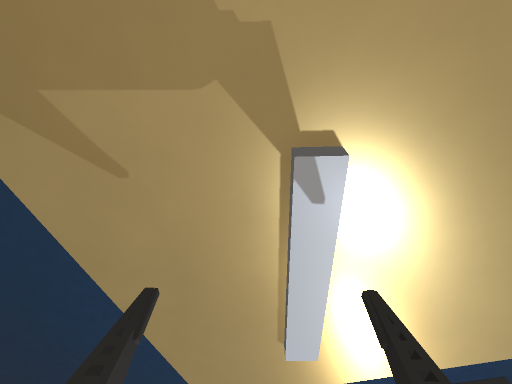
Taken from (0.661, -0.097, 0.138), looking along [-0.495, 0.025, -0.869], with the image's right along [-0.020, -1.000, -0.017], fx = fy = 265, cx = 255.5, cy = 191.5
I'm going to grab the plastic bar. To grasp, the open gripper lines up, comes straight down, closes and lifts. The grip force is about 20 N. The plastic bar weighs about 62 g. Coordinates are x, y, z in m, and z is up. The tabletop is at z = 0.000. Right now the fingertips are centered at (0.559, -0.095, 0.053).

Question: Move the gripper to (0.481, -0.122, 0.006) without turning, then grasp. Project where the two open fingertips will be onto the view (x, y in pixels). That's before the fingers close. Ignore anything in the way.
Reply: (235, 308) and (359, 310)

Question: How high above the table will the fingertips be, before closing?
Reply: 0.006 m

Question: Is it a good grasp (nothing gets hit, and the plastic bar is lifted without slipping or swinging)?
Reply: Yes.
